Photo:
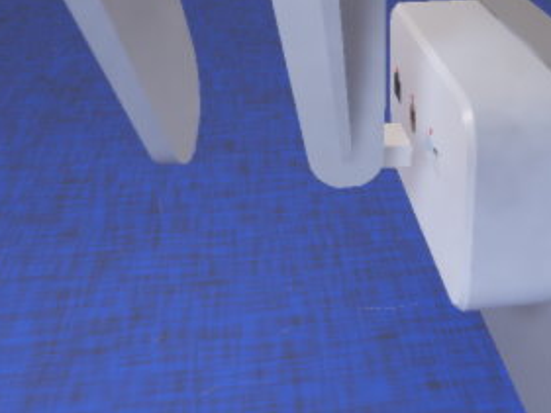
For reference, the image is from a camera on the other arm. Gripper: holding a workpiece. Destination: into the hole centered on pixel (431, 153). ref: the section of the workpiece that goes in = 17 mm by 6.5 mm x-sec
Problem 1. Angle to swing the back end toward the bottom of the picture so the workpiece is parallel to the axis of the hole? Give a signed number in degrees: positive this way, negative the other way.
2
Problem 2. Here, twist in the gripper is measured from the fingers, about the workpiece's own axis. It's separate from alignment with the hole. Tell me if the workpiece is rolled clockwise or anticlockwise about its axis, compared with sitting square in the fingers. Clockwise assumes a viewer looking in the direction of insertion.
anticlockwise
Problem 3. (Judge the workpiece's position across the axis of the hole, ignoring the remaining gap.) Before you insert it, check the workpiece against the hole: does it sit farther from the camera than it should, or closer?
Farther
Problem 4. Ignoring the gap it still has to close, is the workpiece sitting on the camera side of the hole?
No
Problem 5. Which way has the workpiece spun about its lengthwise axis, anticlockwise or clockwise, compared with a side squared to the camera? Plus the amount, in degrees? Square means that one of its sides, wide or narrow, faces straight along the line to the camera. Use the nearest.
23° clockwise
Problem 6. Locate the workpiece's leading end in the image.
(406, 144)
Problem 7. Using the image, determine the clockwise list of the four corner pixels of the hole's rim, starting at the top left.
(425, 129), (438, 153), (437, 178), (424, 152)
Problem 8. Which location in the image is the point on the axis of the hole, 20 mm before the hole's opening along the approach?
(360, 158)
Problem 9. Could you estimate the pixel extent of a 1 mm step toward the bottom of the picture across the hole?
3.6
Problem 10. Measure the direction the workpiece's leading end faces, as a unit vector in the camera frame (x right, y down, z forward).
[0.98, -0.05, 0.17]
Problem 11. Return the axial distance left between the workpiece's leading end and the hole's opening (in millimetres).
5
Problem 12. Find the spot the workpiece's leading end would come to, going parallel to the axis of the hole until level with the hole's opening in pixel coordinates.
(422, 143)
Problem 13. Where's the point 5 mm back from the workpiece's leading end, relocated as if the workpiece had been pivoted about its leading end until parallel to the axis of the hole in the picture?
(389, 145)
